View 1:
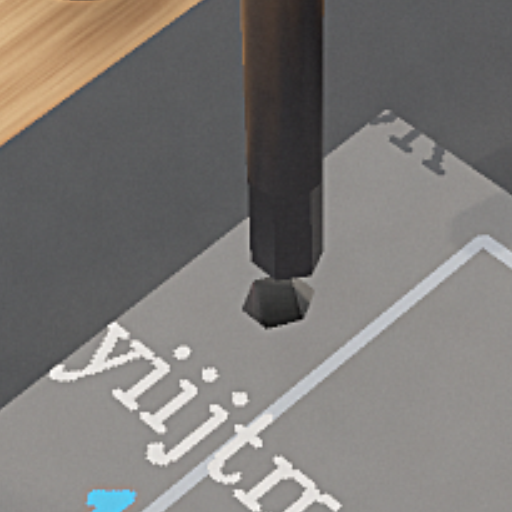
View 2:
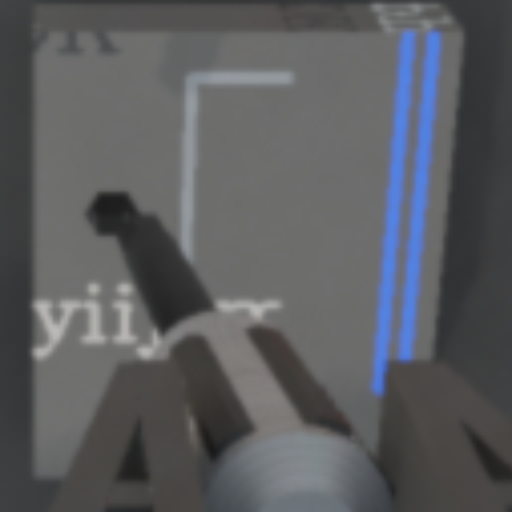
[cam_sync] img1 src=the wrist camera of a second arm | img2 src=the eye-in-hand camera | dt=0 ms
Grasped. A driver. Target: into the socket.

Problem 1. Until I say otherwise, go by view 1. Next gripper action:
Tilt the driver's back end 10 degrees to the left and 3 degrees toward the viewer, pivoting on its tip. Shift the driver 1.7 mm to the left and 2.8 mm away from the viewer. Then slide it straight in.
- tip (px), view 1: x=287, y=259
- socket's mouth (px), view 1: x=278, y=300
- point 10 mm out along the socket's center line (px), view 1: x=257, y=224
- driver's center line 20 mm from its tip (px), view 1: x=283, y=73
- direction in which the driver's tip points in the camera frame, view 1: [-0.09, 0.60, 0.80]
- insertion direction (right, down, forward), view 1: [0.07, 0.52, 0.85]
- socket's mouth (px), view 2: x=112, y=214
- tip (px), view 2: x=142, y=237
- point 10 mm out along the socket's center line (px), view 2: x=115, y=243
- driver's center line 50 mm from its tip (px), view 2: x=195, y=336
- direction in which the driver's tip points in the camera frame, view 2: [-0.04, -0.27, 0.96]
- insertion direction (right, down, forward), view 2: [0.00, -0.44, 0.90]
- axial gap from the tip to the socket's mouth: 7.9 mm
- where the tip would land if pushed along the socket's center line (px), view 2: x=139, y=213
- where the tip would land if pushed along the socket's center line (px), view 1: x=302, y=318

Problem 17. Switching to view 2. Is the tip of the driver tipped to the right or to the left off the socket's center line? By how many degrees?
left, 4 degrees
